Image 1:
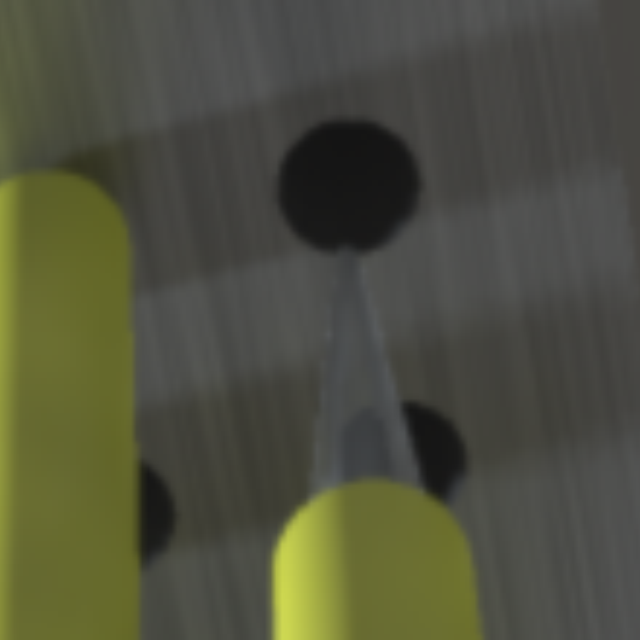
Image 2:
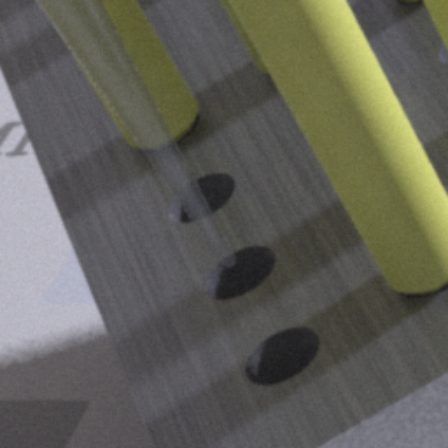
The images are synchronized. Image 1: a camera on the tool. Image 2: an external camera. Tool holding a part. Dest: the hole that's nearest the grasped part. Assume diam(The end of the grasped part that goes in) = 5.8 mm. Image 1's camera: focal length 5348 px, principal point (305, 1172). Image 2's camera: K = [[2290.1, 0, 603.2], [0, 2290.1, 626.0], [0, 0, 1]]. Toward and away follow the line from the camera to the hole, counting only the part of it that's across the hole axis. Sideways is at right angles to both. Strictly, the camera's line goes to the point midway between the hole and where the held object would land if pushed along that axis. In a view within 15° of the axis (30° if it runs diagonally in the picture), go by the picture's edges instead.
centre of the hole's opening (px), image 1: (348, 187)
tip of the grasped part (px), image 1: (346, 258)
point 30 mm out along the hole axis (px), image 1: (377, 417)
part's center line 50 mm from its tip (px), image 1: (377, 630)
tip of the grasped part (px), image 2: (230, 262)
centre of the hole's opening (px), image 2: (282, 355)
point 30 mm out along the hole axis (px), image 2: (115, 88)
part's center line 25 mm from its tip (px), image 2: (89, 31)
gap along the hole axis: 11.3 mm
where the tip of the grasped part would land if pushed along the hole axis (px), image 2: (288, 356)
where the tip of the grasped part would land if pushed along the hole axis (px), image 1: (337, 177)

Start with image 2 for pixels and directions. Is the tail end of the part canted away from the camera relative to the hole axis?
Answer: no

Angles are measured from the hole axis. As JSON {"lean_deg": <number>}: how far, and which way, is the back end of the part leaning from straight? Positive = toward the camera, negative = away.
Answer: {"lean_deg": 3.8}

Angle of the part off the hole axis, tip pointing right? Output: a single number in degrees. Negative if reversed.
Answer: -0.3

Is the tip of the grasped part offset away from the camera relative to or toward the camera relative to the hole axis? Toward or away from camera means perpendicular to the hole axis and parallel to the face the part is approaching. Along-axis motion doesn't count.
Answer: toward
